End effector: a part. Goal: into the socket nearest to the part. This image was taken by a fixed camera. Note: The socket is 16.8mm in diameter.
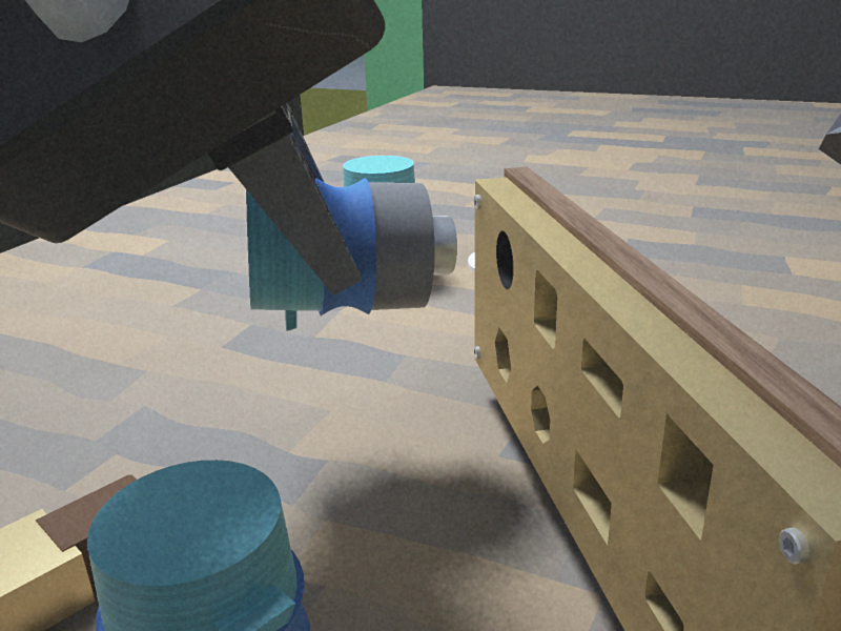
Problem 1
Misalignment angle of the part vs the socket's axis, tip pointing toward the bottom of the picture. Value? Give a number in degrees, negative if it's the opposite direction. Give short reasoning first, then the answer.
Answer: Tip at [450, 245]
50 mm back along its center line: [268, 248]
If it were straight, that would be at [269, 262]
The difference has a component of 14.1 px toward the top of the picture
At about 3.75 px/mm, that's 14.1 / 3.75 = 3.8 mm
Its tail end leans asin(3.8 / 50) = 4° that way, so its tip points toward the bottom of the picture
So: 4
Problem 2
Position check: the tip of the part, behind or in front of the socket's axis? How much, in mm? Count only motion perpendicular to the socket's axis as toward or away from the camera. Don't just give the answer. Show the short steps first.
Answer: Tip at [450, 245], socket at [504, 260]
Gap along the axis ≈ 14.9 mm
Pushed straight in, it lands at [501, 240]
Its miss has a component of 1.2 px away from the viewer
Scale that way ≈ 0.99 px/mm
Offset = 1.2 / 0.99 = 1.2 mm
So: Behind, 1.2 mm
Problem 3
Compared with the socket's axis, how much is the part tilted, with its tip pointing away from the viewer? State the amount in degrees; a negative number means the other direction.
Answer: 2
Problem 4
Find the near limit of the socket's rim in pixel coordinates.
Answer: [513, 259]
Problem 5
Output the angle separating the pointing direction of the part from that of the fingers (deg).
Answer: 61°
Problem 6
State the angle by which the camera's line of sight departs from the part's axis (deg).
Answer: 76°
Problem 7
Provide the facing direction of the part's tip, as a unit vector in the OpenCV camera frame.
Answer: [0.98, -0.04, 0.21]
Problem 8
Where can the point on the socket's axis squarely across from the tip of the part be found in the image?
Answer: [453, 265]
